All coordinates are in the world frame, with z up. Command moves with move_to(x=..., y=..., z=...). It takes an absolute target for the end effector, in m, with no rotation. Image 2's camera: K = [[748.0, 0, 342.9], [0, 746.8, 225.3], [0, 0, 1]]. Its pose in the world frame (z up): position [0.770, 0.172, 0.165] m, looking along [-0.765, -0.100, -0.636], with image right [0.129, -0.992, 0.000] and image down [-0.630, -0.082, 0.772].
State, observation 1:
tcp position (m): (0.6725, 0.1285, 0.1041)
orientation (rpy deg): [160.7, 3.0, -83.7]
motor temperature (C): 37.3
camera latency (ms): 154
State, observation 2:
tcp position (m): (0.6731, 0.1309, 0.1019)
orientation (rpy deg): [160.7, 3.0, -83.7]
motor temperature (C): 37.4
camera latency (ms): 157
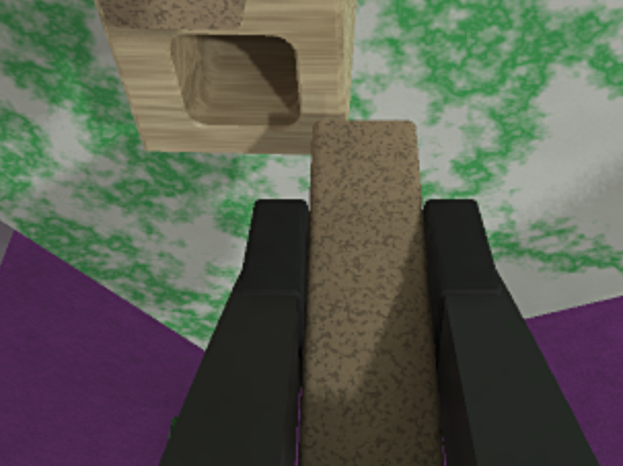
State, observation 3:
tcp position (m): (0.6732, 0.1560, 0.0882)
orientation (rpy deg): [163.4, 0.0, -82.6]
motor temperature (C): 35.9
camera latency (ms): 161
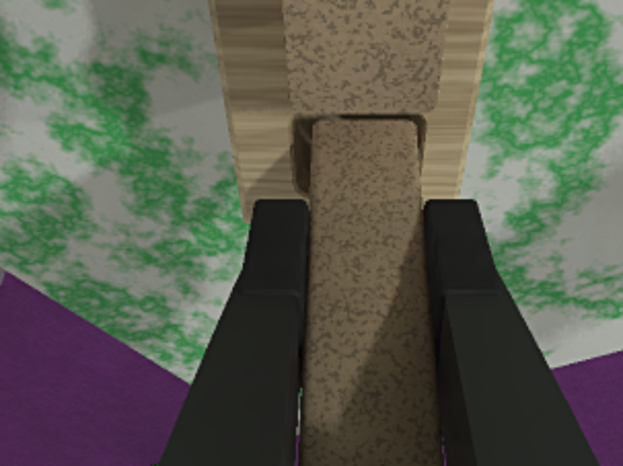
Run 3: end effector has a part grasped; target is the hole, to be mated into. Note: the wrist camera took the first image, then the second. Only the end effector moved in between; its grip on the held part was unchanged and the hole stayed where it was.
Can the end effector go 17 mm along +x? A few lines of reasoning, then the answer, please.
Now at (0.6732, 0.1560, 0.0882)
Move by (0.0170, 0.0000, 0.0000)
x: 0.6732 + 0.0170 = 0.6902
y: 0.1560 + 0.0000 = 0.1560
z: 0.0882 + 0.0000 = 0.0882
Answer: move_to(x=0.6902, y=0.1560, z=0.0882)

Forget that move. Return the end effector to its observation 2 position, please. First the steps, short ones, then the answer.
Now at (0.6732, 0.1560, 0.0882)
Move by (-0.0001, -0.0251, 0.0137)
x: 0.6732 - 0.0001 = 0.6731
y: 0.1560 - 0.0251 = 0.1309
z: 0.0882 + 0.0137 = 0.1019
Answer: move_to(x=0.6731, y=0.1309, z=0.1019)

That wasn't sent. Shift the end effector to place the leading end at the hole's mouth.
move_to(x=0.6729, y=0.1572, z=0.0880)
